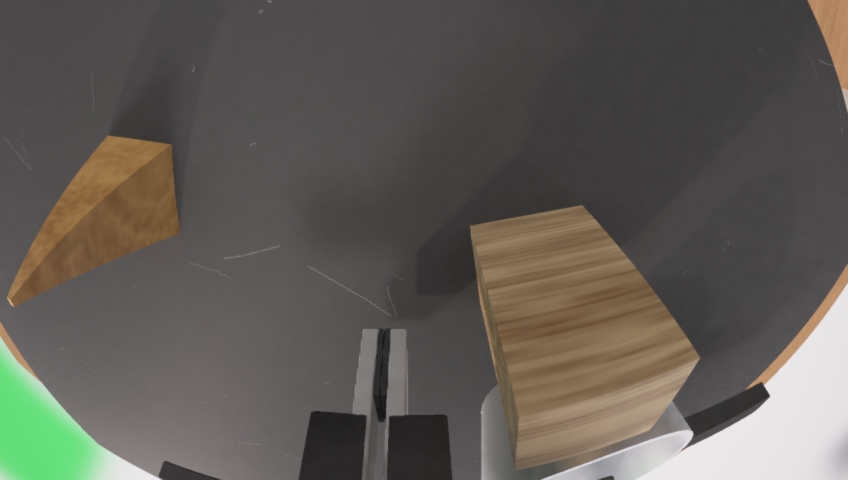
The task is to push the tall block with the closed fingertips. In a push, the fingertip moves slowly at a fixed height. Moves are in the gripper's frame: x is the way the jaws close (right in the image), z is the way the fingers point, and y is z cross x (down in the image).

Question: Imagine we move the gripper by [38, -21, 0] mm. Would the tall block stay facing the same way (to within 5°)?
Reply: Yes

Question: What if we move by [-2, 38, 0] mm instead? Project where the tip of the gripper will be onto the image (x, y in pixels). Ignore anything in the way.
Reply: [388, 399]

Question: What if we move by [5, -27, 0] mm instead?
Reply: [397, 286]
